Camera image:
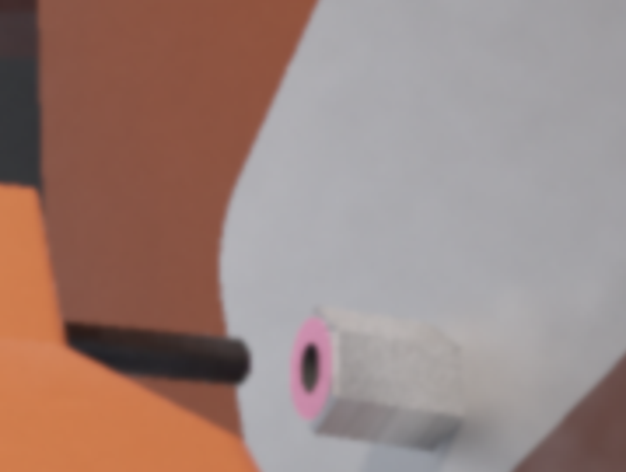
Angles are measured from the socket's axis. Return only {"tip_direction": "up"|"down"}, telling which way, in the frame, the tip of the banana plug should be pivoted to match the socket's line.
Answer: {"tip_direction": "down"}

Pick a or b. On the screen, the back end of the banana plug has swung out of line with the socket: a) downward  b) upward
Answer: a

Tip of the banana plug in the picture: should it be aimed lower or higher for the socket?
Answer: lower

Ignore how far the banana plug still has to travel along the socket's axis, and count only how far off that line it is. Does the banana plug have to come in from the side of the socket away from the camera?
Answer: Yes
